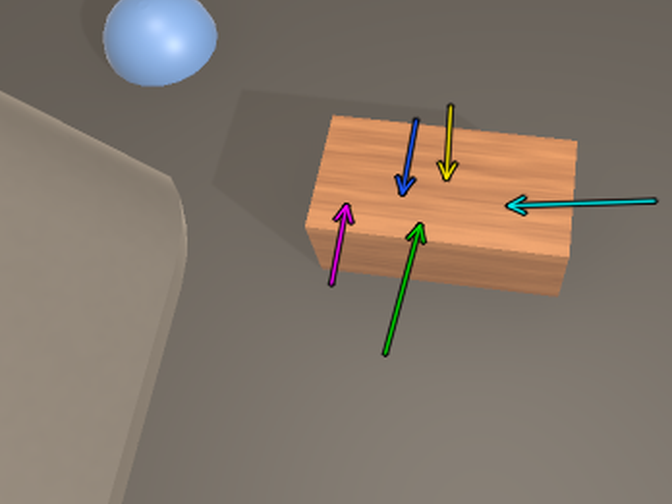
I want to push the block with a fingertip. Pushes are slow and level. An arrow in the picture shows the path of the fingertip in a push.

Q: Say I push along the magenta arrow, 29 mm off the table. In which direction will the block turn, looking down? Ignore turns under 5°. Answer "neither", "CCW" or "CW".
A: CW
